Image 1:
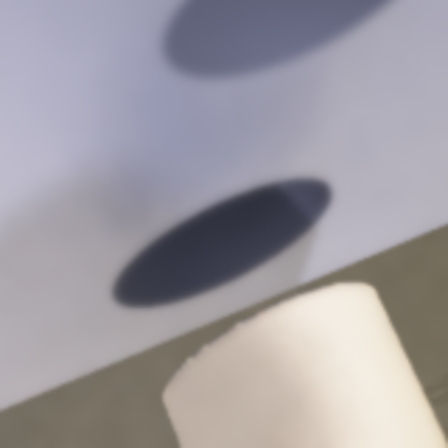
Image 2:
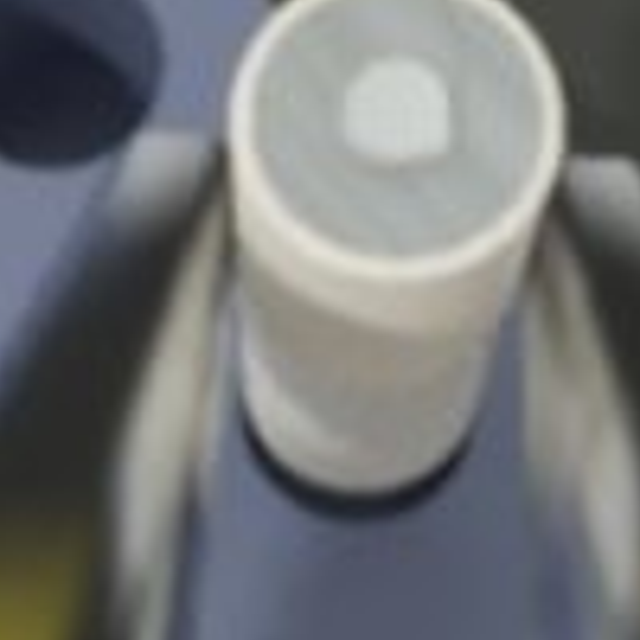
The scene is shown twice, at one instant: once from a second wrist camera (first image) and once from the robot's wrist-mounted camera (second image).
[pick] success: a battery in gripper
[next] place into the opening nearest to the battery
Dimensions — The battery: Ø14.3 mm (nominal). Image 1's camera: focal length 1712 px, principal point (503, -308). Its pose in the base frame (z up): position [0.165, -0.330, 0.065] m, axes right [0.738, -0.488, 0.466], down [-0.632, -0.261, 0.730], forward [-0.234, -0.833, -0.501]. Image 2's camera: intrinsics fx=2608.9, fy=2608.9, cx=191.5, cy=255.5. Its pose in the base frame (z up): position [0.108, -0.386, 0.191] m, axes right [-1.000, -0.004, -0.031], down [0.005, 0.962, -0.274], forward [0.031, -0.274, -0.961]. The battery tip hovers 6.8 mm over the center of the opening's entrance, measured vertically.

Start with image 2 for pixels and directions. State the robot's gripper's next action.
It's lined up and straight, so slide it straight in.
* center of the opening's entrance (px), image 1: (225, 244)
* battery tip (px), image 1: (269, 340)
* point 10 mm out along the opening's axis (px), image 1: (287, 388)
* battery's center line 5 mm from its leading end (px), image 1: (301, 415)
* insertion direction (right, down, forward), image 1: [-0.47, -0.73, 0.50]
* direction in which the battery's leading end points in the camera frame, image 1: [-0.46, -0.73, 0.50]
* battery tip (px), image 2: (361, 377)
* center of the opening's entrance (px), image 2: (357, 406)
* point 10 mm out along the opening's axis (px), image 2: (362, 370)
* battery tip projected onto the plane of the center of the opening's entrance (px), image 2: (357, 401)
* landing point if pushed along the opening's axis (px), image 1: (227, 244)
